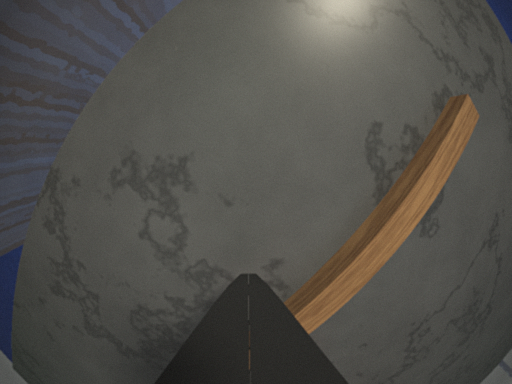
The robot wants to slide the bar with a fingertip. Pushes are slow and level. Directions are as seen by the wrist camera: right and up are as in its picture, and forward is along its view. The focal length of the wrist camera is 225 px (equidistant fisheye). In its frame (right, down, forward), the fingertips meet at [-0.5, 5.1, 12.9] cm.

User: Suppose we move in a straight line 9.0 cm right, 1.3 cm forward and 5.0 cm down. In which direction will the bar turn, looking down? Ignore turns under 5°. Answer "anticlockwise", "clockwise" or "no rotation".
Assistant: anticlockwise

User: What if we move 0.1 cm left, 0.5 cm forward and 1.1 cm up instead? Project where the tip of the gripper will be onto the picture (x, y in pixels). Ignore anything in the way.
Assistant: [247, 256]
